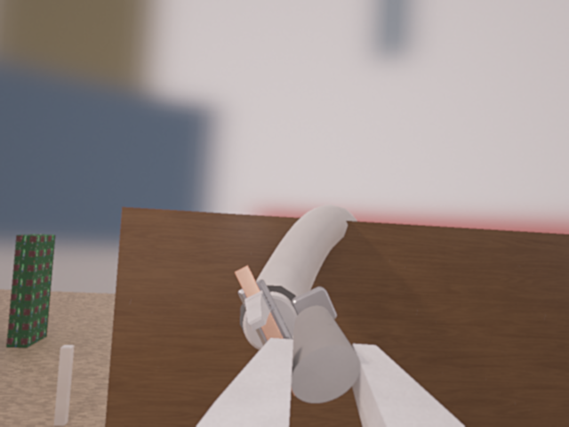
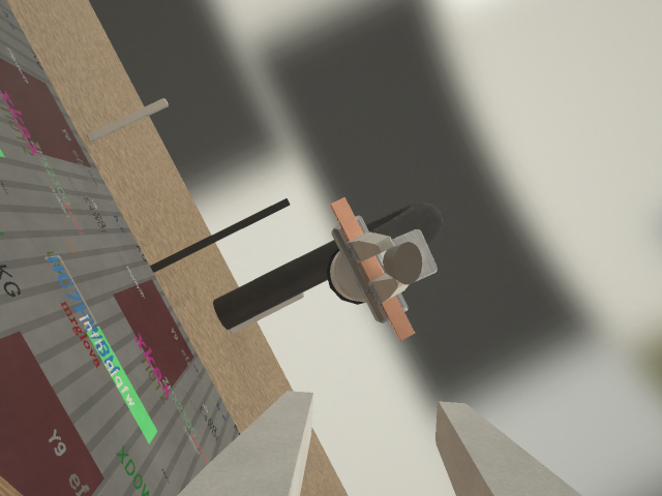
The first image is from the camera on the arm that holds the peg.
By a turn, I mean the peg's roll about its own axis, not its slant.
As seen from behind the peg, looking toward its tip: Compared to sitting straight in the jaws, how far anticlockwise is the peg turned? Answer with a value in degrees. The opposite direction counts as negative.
+30
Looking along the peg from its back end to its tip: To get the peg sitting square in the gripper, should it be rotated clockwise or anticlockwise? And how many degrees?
30° clockwise
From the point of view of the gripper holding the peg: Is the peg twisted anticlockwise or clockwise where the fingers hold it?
Anticlockwise
